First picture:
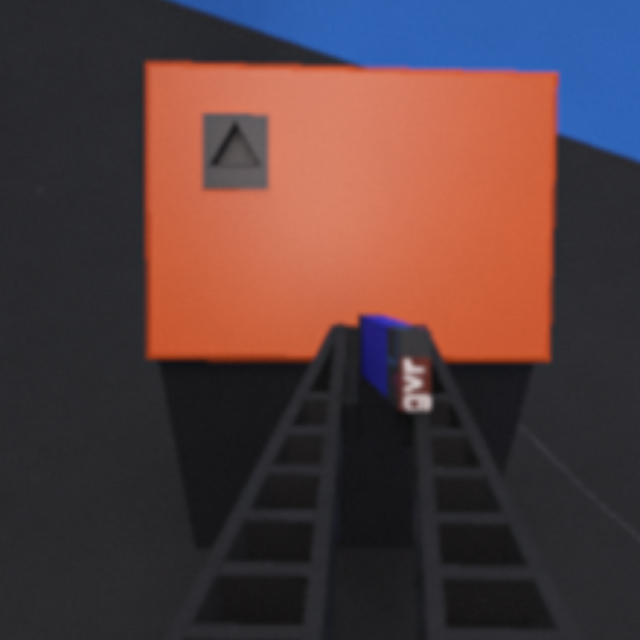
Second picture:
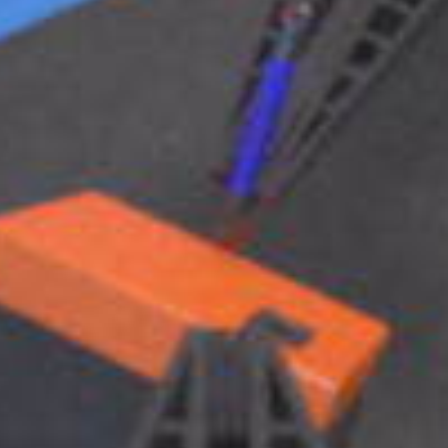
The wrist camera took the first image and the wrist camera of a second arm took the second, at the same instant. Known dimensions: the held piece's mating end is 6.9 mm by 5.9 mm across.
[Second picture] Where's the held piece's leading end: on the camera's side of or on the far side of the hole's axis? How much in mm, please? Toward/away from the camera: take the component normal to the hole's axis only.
38.0 mm to the far side
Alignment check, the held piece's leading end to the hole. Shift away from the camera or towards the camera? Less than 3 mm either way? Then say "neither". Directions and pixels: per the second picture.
Towards
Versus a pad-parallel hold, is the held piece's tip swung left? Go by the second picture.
No
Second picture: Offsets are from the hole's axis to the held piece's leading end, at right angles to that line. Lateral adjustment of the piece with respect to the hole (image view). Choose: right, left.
Right
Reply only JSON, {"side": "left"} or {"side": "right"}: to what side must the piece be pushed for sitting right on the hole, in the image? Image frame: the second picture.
{"side": "right"}
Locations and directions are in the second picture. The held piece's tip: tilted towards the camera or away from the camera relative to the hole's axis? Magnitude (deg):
0°
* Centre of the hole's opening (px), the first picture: (235, 151)
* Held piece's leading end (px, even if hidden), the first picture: (364, 339)
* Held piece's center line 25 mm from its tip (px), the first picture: (382, 350)
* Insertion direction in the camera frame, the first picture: [-0.06, -0.09, 0.99]
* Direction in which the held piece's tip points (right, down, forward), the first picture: [-0.13, -0.08, 0.99]
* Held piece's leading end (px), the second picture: (225, 248)
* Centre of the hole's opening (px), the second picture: (281, 325)
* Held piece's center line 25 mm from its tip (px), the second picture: (258, 141)
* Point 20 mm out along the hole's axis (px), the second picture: (320, 231)
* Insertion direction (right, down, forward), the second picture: [-0.36, 0.88, 0.32]
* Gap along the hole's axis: 0.4 mm
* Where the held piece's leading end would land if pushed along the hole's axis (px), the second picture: (224, 249)
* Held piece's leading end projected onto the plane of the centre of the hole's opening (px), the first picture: (364, 339)
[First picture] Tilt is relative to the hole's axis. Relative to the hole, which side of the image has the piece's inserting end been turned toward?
Left
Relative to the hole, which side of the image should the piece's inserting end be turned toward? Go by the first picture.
Right
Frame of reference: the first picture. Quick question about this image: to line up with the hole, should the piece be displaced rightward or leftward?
It should be displaced leftward.
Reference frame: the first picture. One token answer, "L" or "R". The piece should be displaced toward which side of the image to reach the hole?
L
